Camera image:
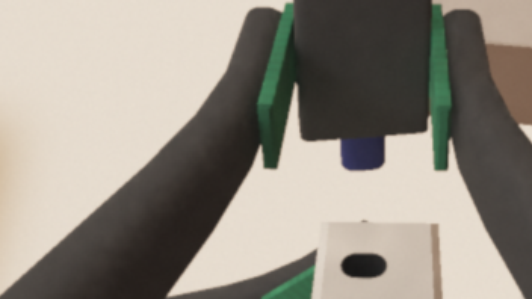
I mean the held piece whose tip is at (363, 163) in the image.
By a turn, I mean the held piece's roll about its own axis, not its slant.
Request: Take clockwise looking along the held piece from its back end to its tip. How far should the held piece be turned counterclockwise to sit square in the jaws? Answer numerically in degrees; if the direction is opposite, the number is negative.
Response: -9.7
